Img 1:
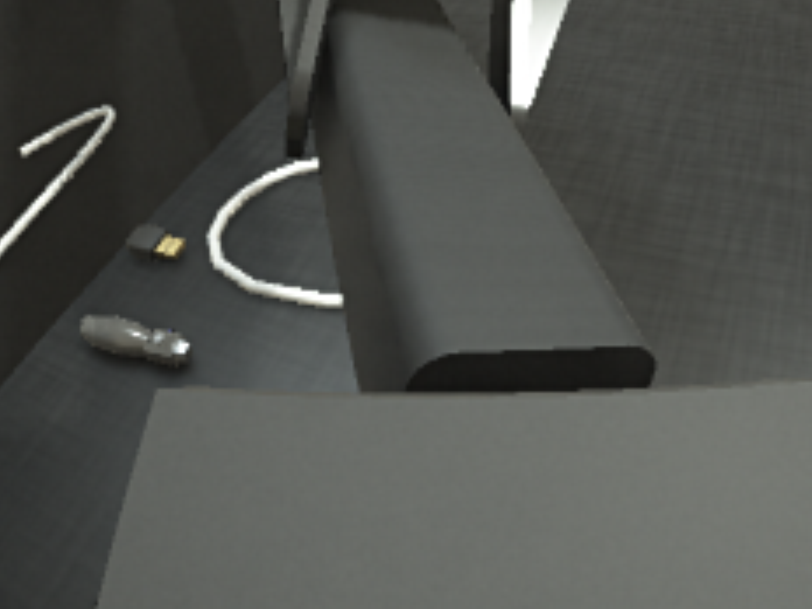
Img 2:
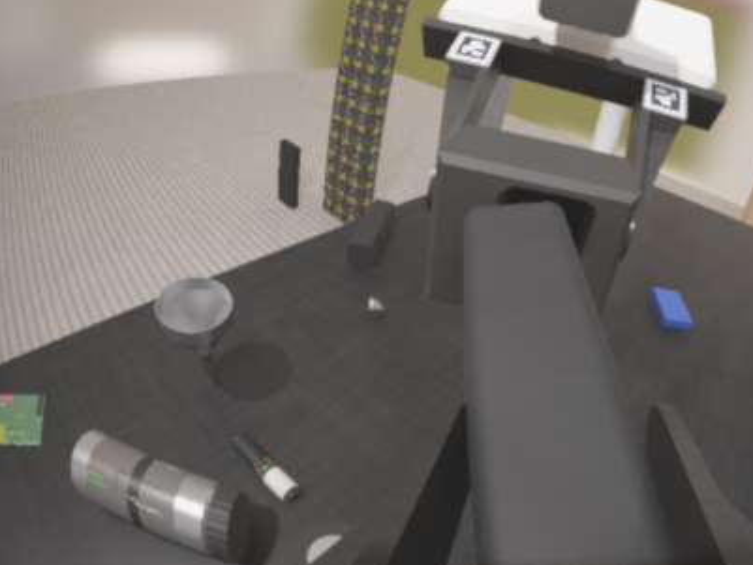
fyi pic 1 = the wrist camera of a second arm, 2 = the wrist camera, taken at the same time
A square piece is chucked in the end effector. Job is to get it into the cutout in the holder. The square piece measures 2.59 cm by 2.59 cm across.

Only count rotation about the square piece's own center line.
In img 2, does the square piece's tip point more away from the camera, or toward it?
away
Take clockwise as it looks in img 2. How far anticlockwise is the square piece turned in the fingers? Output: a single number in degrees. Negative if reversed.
-1
